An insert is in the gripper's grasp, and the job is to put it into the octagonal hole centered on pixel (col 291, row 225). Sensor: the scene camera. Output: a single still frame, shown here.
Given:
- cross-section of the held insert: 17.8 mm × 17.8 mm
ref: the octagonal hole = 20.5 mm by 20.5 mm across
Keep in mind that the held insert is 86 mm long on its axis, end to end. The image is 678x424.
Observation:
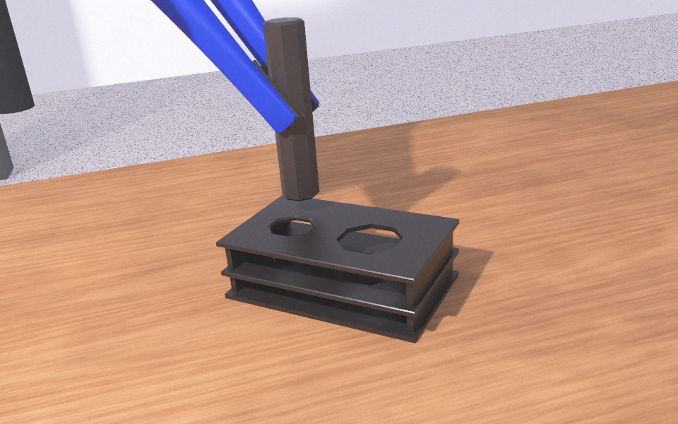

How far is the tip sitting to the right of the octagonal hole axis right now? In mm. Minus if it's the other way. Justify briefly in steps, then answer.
Tip at (301, 194), octagonal hole at (291, 225)
Gap along the axis ≈ 8.5 mm
Pushed straight in, it lands at (302, 209)
Its miss has a component of 12.3 px right
Scale that way ≈ 1.99 px/mm
Offset = 12.3 / 1.99 = 6.2 mm
Answer: 6.2
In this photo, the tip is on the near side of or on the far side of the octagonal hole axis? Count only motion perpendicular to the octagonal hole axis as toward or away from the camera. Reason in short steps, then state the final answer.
Tip at (301, 194), octagonal hole at (291, 225)
Gap along the axis ≈ 8.5 mm
Pushed straight in, it lands at (302, 209)
Its miss has a component of 14.3 px to the far side
Scale that way ≈ 0.82 px/mm
Offset = 14.3 / 0.82 = 17.4 mm
Answer: far side
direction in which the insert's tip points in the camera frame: [0.07, 0.90, 0.42]
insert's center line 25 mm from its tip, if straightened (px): (296, 148)
